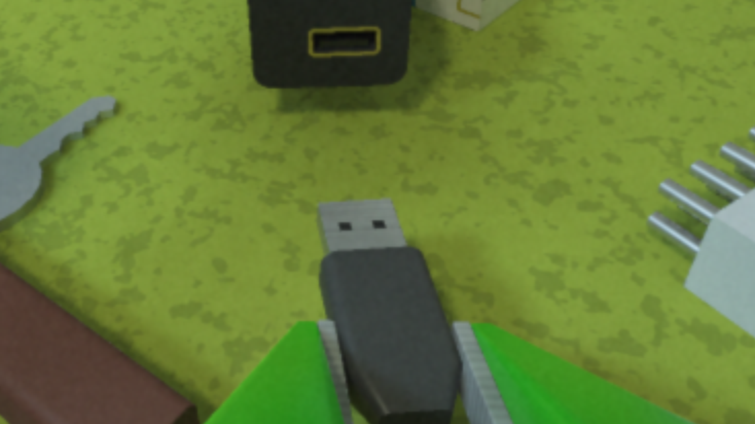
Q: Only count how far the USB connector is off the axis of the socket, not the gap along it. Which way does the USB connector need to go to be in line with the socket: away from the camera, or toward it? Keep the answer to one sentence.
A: It needs to go toward the camera.

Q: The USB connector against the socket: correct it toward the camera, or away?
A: toward the camera

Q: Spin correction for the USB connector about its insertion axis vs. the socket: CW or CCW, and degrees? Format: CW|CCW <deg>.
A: CCW 4

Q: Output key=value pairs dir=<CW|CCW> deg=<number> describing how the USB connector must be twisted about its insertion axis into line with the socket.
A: dir=CCW deg=4

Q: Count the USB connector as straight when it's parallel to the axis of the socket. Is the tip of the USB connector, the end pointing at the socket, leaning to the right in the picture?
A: No

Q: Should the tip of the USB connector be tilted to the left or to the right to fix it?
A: The tip should be tilted to the right.

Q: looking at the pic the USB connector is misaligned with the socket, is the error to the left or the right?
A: to the left

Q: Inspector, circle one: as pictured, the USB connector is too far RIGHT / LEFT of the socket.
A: Left

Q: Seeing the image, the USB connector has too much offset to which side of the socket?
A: The left
